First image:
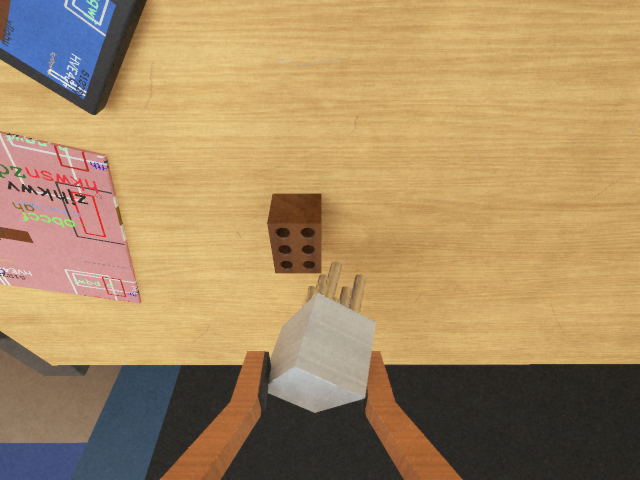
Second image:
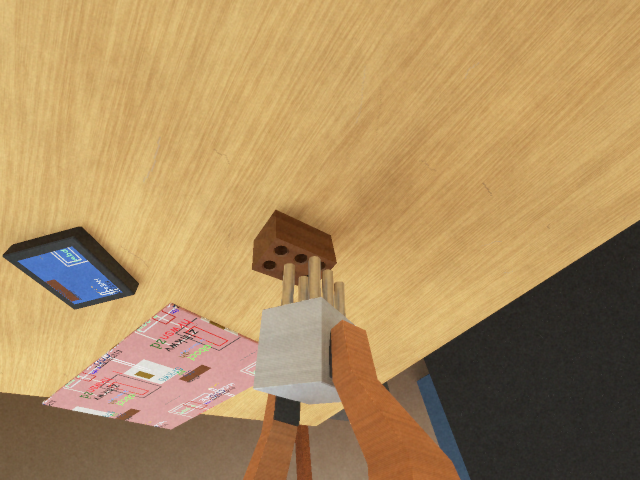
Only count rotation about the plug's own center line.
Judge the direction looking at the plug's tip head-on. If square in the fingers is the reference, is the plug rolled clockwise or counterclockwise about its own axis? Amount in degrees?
counterclockwise, 26°
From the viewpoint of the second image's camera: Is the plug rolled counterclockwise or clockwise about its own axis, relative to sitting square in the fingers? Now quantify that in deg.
clockwise, 26°
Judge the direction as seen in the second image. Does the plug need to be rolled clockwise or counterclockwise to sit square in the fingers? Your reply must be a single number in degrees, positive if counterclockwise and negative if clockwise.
26
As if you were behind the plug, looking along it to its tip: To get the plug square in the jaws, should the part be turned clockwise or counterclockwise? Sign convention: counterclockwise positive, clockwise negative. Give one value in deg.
26
